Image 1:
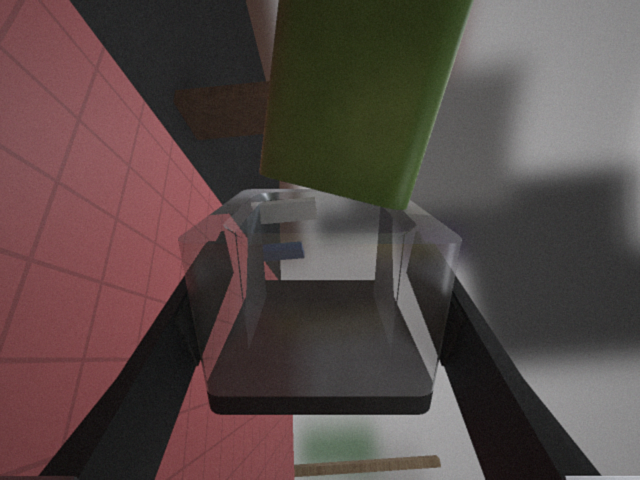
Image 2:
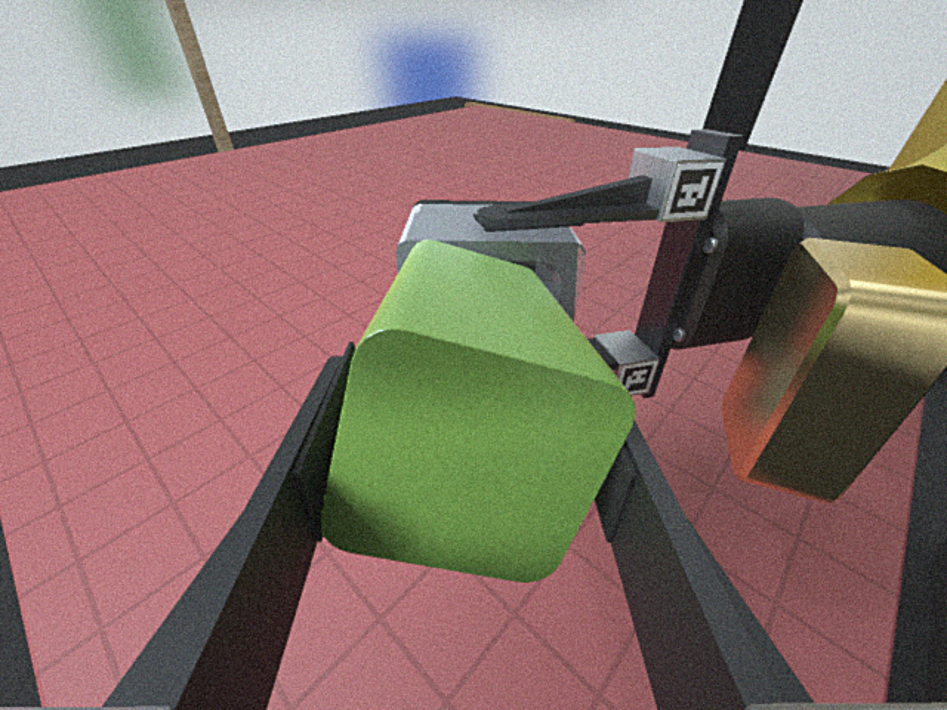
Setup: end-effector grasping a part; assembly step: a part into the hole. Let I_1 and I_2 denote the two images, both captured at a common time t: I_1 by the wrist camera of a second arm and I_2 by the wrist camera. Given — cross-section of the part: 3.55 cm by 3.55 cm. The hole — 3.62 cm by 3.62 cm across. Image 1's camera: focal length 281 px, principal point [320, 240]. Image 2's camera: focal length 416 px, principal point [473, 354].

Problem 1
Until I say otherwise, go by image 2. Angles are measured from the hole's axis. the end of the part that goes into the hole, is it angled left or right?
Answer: left

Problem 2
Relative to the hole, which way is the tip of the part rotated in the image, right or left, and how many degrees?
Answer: Left, 2 degrees

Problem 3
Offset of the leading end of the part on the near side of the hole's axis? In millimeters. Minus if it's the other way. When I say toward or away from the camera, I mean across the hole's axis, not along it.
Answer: 6.2

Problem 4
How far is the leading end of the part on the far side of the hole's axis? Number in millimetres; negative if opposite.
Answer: -6.2

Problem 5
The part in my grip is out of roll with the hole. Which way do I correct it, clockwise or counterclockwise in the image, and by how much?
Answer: Counterclockwise, by 16°.

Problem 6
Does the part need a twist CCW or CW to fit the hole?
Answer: It needs a 16° twist CCW.

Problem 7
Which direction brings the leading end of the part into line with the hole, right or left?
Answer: right

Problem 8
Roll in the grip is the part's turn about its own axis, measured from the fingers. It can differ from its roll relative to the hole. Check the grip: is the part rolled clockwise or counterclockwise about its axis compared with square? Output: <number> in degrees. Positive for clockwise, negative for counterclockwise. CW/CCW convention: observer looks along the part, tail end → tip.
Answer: 16

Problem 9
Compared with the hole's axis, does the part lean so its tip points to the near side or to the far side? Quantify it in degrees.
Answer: 11 degrees to the far side

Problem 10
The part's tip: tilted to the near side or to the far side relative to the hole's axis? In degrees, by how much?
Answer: 11 degrees to the far side
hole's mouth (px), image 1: [319, 207]
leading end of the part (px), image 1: [341, 182]
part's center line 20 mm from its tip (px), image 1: [359, 102]
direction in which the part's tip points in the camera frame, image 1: [-0.19, 0.91, 0.37]
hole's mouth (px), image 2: [488, 324]
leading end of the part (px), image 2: [462, 315]
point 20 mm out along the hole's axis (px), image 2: [491, 364]
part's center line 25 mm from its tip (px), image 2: [464, 350]
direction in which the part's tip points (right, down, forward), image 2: [-0.04, -0.40, 0.92]
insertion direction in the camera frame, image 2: [-0.01, -0.57, 0.82]
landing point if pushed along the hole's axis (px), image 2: [462, 307]
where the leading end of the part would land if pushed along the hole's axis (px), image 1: [340, 200]
